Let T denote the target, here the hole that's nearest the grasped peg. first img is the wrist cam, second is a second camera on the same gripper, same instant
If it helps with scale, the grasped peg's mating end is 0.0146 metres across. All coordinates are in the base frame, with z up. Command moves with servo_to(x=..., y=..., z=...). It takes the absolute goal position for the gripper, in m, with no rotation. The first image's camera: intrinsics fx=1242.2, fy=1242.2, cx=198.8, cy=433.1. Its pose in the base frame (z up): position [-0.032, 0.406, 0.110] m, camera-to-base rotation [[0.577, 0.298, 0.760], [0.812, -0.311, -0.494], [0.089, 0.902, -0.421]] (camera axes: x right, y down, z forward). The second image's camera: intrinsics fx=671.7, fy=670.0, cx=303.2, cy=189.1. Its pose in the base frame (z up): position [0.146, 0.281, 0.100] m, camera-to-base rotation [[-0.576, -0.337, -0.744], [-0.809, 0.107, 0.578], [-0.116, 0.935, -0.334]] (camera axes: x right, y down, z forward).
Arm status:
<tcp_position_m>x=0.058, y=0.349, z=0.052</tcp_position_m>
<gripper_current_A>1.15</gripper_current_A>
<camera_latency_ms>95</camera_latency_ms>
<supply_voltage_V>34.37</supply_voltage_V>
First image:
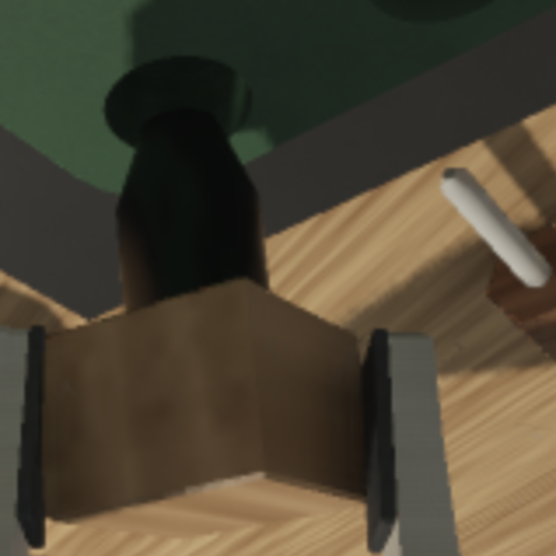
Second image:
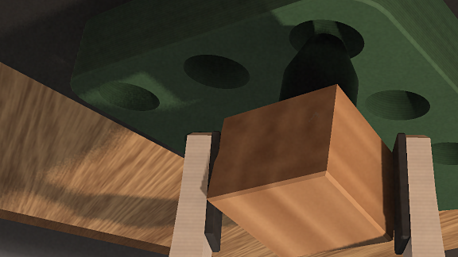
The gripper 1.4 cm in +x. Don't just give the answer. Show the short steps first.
Now at x=0.058, y=0.349, z=0.052
Move by x=0.014, y=0.000, z=0.000
x: 0.058 + 0.014 = 0.072
y: 0.349 + 0.000 = 0.349
z: 0.052 + 0.000 = 0.052
Answer: servo_to(x=0.072, y=0.349, z=0.052)
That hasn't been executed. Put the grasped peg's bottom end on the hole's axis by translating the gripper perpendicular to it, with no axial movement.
servo_to(x=0.057, y=0.349, z=0.052)
